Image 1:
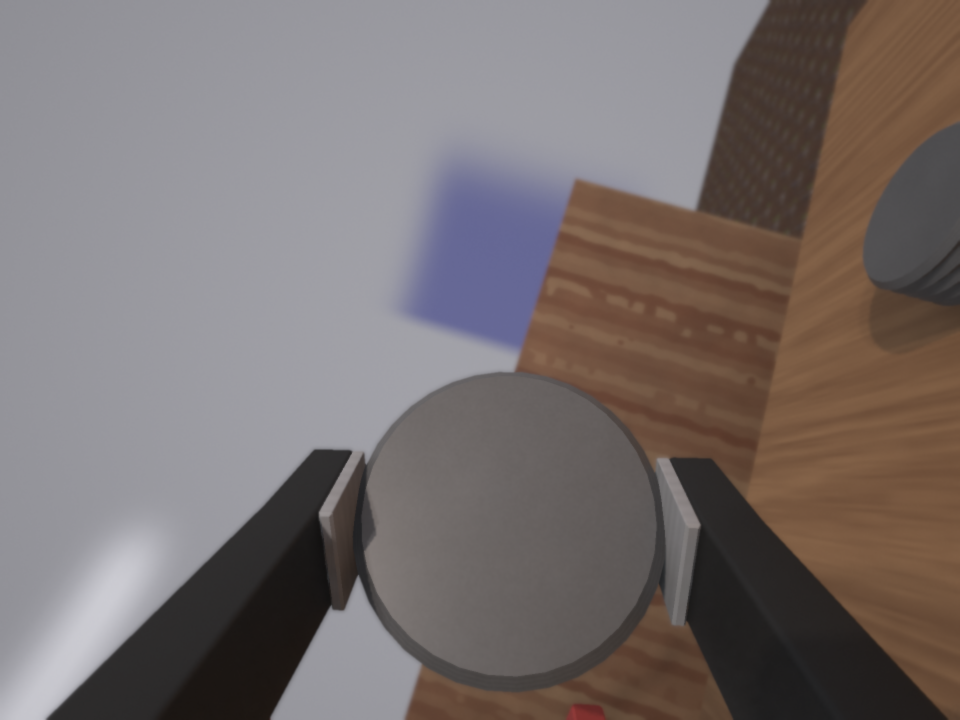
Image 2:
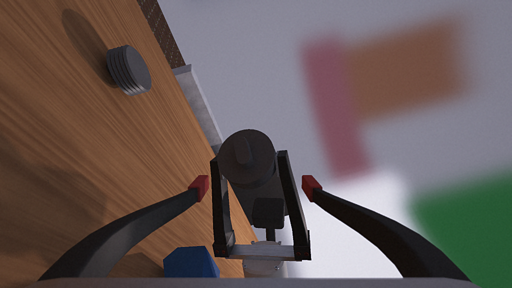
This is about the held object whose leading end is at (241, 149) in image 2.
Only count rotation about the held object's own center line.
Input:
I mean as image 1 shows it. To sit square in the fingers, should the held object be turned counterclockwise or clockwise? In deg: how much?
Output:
15° counterclockwise

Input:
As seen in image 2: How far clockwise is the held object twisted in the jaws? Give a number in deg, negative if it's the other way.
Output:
-15
